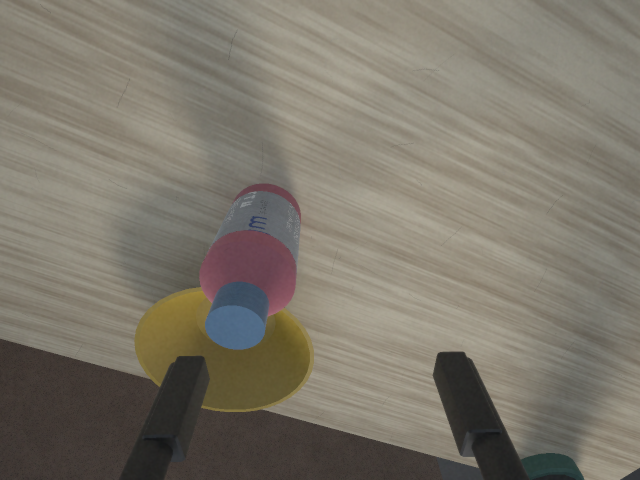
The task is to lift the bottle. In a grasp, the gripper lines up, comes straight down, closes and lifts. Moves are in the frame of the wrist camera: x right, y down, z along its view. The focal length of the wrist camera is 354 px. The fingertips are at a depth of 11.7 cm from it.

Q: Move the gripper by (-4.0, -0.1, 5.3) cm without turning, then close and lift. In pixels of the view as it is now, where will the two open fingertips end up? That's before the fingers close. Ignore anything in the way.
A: (159, 326) and (315, 324)

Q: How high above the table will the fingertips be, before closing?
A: 11.6 cm

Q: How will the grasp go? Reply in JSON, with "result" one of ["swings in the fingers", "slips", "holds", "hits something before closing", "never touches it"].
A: {"result": "holds"}
